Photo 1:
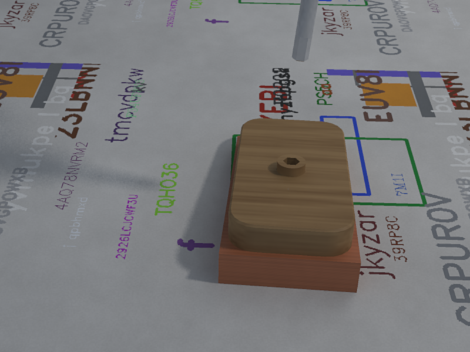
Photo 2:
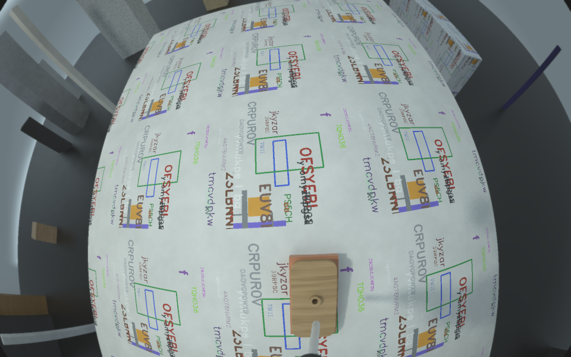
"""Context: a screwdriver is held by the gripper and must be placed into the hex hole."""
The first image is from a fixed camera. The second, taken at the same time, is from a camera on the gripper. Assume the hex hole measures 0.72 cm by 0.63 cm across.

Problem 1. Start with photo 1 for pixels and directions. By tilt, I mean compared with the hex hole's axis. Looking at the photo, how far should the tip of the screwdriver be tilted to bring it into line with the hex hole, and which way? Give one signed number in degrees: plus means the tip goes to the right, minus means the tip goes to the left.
5°
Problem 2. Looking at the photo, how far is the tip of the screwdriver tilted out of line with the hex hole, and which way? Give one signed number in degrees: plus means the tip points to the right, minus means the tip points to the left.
-5°
